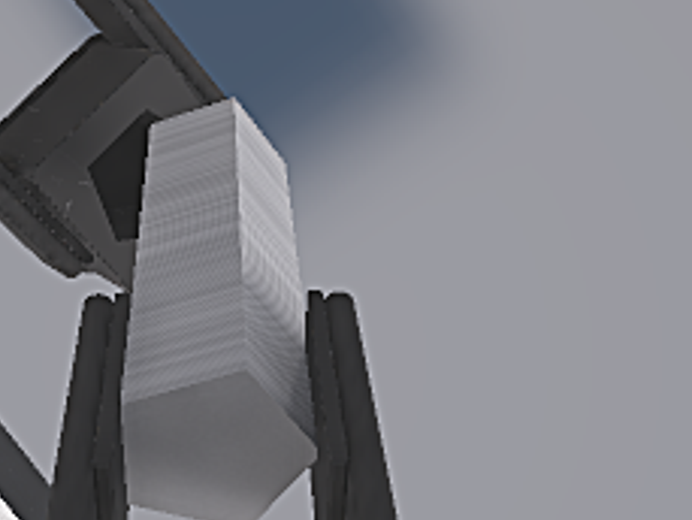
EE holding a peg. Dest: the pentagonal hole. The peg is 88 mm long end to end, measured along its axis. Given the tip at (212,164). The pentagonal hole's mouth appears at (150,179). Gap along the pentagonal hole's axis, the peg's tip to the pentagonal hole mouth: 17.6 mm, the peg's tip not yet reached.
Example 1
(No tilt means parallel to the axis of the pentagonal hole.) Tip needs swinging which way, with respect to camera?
Toward the camera.

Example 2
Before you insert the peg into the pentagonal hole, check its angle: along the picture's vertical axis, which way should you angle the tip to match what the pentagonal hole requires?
Down

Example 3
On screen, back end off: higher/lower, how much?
Lower, 24°
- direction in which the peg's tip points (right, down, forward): [-0.02, -0.57, 0.82]

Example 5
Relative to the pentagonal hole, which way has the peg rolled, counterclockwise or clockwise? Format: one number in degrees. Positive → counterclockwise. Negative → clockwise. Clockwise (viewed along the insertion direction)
-16

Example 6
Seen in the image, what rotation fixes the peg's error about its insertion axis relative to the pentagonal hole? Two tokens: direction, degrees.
anticlockwise 16
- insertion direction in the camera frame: [-0.50, -0.31, 0.81]
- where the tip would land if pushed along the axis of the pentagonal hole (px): (170,150)
